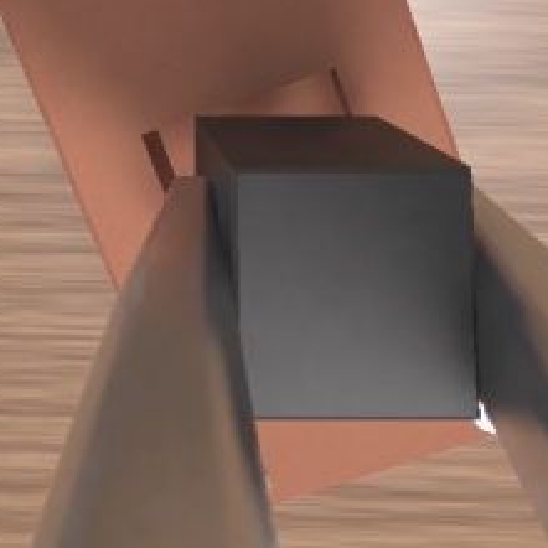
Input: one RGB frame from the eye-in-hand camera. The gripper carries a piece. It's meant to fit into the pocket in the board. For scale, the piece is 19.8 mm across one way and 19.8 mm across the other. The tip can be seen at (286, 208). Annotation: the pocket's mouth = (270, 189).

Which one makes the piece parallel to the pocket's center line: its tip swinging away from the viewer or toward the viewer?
Toward

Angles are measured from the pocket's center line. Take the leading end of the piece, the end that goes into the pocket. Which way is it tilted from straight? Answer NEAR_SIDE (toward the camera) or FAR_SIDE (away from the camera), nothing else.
FAR_SIDE

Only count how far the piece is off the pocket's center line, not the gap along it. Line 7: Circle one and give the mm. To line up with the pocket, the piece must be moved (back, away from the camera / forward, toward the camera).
Back, away from the camera, 0.8 mm

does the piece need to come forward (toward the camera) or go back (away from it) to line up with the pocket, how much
back, 0.8 mm

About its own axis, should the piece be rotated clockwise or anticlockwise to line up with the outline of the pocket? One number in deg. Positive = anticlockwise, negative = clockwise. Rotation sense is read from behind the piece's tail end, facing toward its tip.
21

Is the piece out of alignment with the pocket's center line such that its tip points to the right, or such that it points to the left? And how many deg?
6° left

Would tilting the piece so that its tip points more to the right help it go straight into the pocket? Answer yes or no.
yes
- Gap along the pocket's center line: 5.8 mm
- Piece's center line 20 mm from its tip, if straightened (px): (322, 326)
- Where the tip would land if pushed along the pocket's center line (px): (278, 180)
